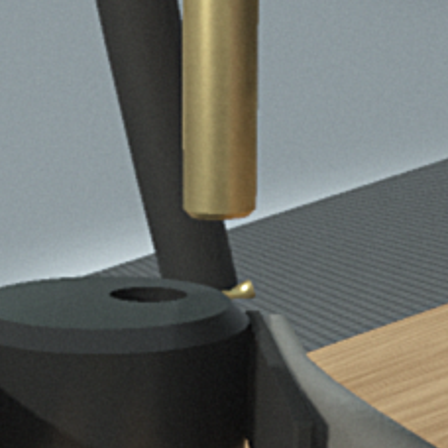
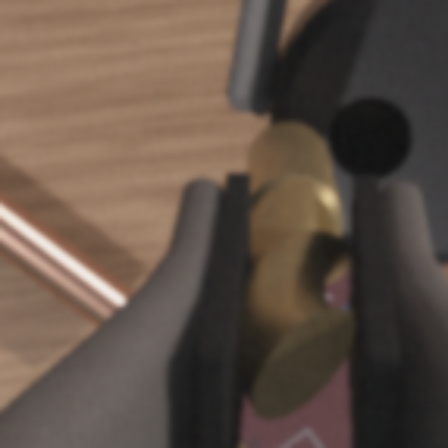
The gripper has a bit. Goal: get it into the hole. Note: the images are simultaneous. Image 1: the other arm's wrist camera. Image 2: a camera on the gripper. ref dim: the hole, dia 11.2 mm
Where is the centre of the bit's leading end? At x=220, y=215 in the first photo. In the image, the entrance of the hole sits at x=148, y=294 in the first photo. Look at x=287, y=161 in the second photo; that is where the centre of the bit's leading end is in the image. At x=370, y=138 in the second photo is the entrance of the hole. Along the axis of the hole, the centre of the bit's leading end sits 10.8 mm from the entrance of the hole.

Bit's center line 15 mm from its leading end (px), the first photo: x=220, y=108
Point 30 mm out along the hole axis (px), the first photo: x=149, y=77
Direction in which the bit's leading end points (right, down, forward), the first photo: [0.03, 0.97, 0.24]
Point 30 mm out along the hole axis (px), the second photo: x=379, y=186
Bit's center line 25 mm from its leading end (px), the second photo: x=290, y=200
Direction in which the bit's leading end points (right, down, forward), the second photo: [-0.01, -0.20, 0.98]
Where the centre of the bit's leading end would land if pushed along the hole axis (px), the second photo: x=288, y=146
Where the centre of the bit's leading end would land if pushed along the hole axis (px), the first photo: x=218, y=289
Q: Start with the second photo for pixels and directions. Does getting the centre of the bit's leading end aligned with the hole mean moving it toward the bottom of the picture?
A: No
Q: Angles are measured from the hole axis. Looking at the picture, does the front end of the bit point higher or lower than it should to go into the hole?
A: lower
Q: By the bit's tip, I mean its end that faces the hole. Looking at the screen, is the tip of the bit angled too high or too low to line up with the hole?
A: Too low
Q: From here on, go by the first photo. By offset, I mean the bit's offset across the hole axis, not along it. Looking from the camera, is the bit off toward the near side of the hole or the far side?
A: Far side
